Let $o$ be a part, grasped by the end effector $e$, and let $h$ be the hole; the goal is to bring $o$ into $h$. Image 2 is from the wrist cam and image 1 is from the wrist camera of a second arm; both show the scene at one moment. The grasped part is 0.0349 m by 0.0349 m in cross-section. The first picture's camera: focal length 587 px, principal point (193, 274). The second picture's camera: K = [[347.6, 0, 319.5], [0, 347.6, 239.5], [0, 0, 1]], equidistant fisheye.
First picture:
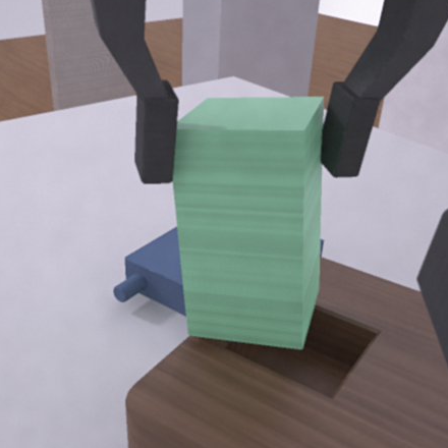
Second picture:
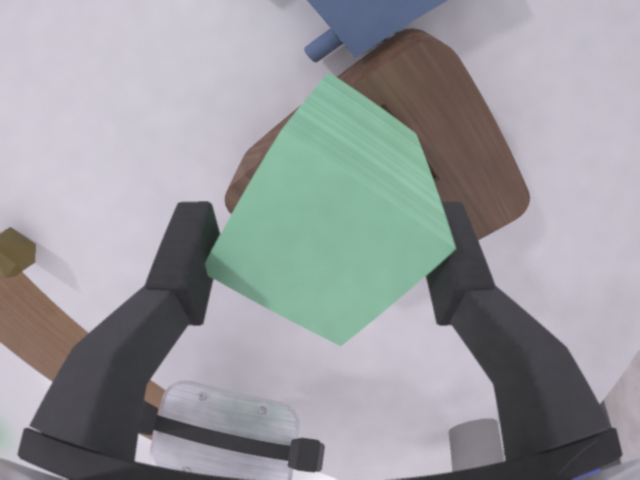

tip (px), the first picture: (256, 311)
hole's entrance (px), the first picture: (302, 338)
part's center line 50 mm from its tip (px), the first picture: (251, 161)
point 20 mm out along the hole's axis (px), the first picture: (311, 285)
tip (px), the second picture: (343, 142)
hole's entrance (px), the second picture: (372, 170)
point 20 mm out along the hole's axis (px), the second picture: (376, 202)
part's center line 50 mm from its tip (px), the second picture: (326, 221)
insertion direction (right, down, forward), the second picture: [0.05, -0.67, 0.74]
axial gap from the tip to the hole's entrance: 3.2 mm
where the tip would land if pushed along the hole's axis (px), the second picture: (343, 138)
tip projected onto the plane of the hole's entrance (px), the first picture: (255, 319)

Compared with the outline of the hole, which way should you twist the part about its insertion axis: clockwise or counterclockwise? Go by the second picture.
Twist it clockwise.

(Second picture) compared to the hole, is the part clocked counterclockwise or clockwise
counterclockwise

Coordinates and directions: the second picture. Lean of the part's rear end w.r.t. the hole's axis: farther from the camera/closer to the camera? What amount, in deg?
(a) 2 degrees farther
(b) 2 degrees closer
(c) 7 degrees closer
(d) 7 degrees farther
c

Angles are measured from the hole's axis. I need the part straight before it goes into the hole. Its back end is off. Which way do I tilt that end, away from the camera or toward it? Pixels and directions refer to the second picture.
Away from the camera.

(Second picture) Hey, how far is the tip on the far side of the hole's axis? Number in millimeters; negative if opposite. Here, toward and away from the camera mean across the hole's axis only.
-13.7

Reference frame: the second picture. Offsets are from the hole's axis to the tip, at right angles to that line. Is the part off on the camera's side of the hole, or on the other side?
the camera's side

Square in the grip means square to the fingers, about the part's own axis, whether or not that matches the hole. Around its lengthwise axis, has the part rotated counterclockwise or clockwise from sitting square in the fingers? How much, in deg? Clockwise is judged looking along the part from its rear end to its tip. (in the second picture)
clockwise, 33 degrees

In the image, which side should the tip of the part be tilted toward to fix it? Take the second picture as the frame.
Left

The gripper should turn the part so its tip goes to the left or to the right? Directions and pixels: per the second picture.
So the tip goes to the left.
